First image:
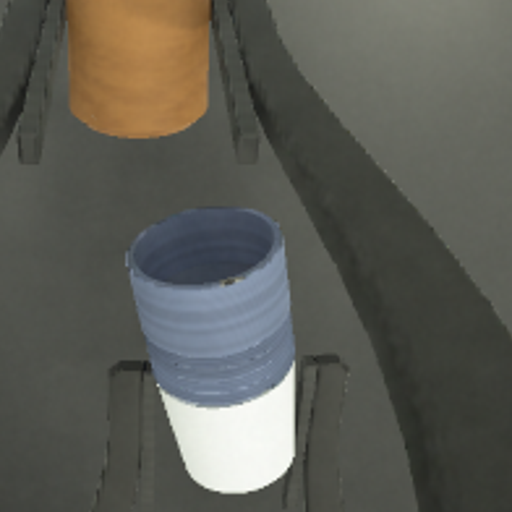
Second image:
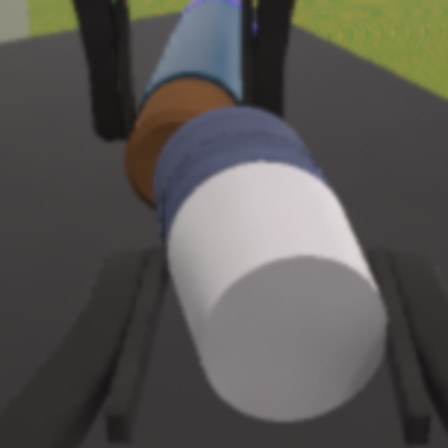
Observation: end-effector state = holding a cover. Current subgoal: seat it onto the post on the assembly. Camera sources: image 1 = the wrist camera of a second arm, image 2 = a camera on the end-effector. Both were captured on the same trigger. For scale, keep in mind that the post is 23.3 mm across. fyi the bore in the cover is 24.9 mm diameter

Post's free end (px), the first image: [138, 114]
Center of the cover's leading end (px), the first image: [203, 244]
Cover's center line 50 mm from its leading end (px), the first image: [237, 441]
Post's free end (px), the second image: [180, 167]
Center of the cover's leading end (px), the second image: [233, 183]
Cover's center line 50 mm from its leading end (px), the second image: [290, 327]
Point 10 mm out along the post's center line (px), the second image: [175, 186]
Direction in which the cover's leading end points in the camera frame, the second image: [-0.18, -0.40, 0.90]
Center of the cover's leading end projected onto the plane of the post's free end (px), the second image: [237, 141]
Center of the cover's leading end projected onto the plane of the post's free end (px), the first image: [208, 127]

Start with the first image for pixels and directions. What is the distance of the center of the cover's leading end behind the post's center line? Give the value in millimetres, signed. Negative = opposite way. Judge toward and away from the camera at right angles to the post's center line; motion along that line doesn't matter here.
-5

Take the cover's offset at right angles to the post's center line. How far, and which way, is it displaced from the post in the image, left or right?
12 mm right

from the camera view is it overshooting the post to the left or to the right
to the right

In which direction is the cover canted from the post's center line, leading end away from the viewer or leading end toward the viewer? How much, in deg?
0°

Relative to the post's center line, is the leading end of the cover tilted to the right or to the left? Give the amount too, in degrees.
Left, 10°

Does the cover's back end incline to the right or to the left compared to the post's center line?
Right

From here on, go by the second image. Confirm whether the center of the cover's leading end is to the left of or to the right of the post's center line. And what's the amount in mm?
Right, 10 mm

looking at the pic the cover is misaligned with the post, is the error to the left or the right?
to the right
